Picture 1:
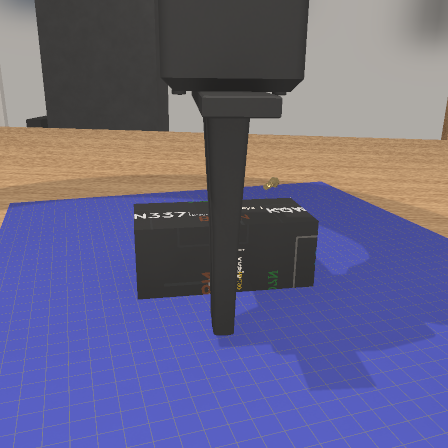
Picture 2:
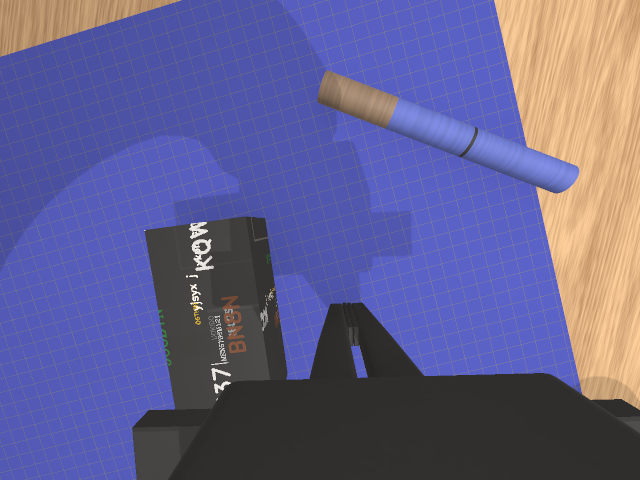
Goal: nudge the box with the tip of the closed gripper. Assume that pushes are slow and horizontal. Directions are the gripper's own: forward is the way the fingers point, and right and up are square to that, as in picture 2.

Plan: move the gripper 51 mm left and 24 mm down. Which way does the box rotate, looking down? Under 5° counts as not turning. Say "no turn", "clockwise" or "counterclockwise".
clockwise
